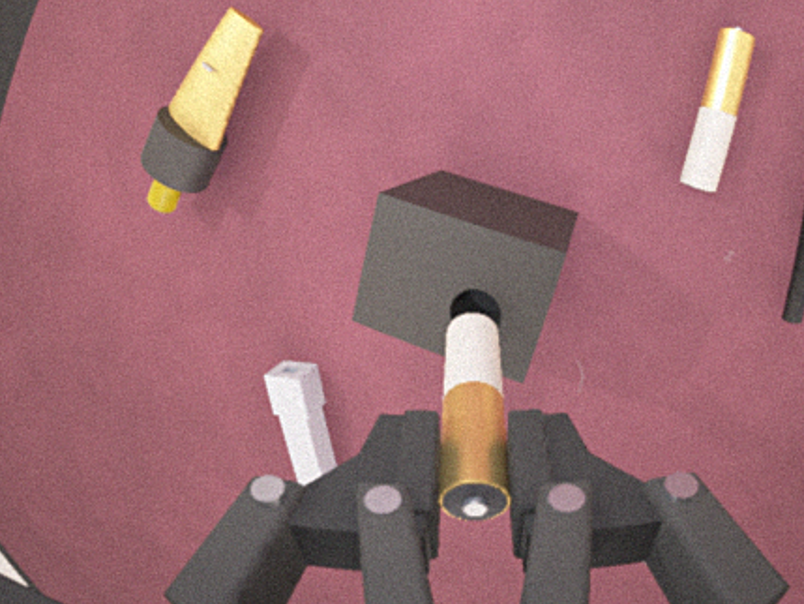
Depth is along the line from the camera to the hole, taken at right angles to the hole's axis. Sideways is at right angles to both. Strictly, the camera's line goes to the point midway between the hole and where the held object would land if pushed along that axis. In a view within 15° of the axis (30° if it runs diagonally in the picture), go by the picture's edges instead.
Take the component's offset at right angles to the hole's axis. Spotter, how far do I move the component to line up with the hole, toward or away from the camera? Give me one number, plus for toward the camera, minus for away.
+1.1 mm
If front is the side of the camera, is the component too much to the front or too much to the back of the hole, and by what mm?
Too much to the back, 1.1 mm.
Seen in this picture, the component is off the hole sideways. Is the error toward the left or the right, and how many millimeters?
Toward the right, 1.8 mm
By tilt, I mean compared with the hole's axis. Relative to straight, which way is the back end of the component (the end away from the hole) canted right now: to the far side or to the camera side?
Far side
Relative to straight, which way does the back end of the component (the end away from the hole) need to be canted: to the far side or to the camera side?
Camera side
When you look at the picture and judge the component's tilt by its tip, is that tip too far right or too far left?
The tip is too far left.
